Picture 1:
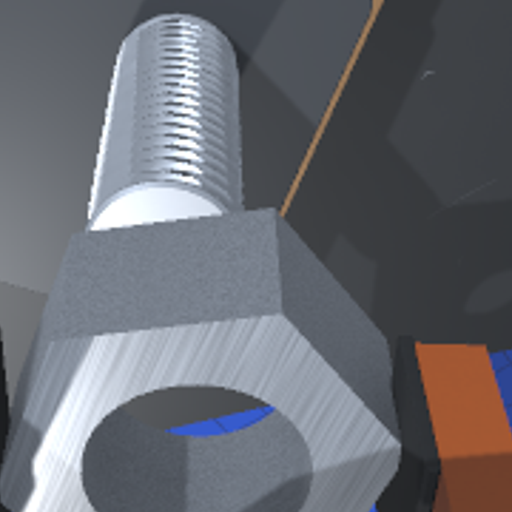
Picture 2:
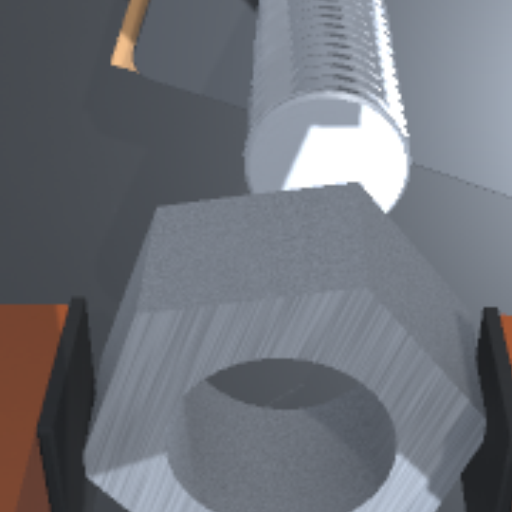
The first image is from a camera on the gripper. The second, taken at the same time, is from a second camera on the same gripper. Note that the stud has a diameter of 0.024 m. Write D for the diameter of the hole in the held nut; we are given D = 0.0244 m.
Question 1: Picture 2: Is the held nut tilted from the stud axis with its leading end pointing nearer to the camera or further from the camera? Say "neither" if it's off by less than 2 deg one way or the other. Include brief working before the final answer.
If it were straight, the held nut would be seen about 37° from end-on
It's seen about 37° from end-on
Its tail end leans 37 - 37 = 0°
=> neither
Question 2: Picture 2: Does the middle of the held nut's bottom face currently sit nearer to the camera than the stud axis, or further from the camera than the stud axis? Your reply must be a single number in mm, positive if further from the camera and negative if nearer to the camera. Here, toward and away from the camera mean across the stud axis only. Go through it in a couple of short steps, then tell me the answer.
Picture 2: leading end at [283, 331], stud at [327, 168]
Picture 1: leading end at [199, 358], stud at [162, 254]
Let g be the gap along the axis, d the offset away from picture 2's camera, and s the offset to the right in picture 2
s ≈ -5.7 mm
In picture 2 it looks 19.0 mm out along the axis: 0.48 g + 0.87 d + 0.03 s = 19.0
In picture 1 it looks 11.9 mm out along the axis: 0.53 g - 0.84 d + 0.08 s = 11.9
Solving: g = 31.1 mm, d = 4.9 mm
=> 4.9
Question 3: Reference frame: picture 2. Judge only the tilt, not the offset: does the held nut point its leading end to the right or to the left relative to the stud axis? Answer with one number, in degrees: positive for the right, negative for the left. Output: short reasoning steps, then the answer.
Leading end at [283, 331]
20 mm back along its center line: [280, 446]
If it were straight, that would be at [280, 446]
The difference has a component of 0.0 px to the left
At about 9.53 px/mm, that's 0.0 / 9.53 = 0.0 mm
Its tail end leans asin(0.0 / 20) = 0° that way
=> 0
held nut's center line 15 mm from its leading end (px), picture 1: [197, 442]
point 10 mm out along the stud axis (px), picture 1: [159, 293]
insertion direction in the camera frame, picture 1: [-0.01, -0.64, 0.77]
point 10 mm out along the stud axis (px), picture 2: [328, 205]
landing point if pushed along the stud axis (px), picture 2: [286, 198]
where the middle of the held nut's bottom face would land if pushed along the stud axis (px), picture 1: [202, 225]
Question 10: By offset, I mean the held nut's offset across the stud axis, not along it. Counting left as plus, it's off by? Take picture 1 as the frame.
-5.3 mm
